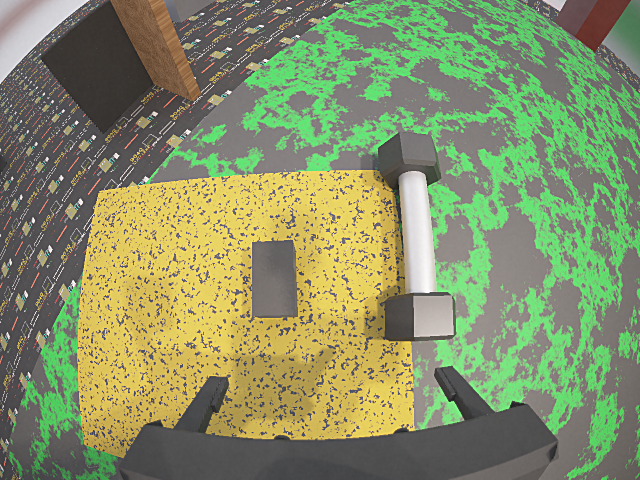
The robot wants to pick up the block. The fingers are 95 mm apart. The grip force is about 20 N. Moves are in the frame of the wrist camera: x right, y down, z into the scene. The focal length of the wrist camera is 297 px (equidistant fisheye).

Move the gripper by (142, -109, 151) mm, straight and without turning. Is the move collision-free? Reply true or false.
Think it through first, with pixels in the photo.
Path of the gripper's tip: (333, 381) to (466, 194)
Height above the table: 102 mm to -6 mm
After 176 mm, a finger hits the dumbbell at (402, 221).
Answer: false

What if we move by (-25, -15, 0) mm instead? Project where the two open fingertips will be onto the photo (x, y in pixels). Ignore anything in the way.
(177, 345) and (385, 346)

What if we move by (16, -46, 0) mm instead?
(258, 283) and (472, 273)

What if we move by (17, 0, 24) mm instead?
(271, 362) and (446, 351)

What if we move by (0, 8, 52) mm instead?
(253, 355) and (404, 349)
